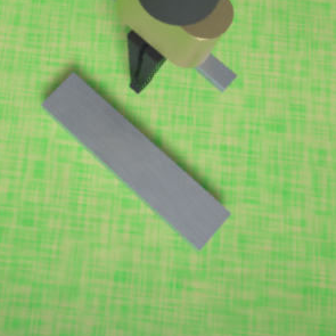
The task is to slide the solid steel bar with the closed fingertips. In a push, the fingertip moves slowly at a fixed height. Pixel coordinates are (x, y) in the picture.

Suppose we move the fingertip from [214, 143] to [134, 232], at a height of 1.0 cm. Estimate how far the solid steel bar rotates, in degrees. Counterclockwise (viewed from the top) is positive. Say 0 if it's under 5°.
-41
